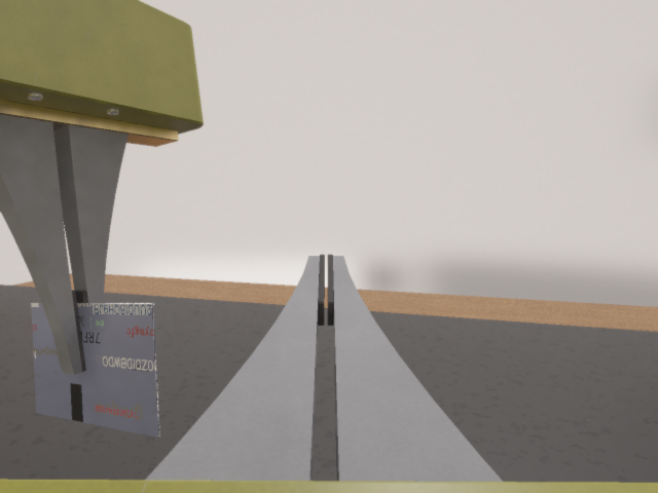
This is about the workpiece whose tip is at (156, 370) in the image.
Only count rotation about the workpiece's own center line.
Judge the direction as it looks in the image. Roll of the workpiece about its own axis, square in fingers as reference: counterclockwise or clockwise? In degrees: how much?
5° clockwise
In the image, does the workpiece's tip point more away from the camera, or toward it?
toward
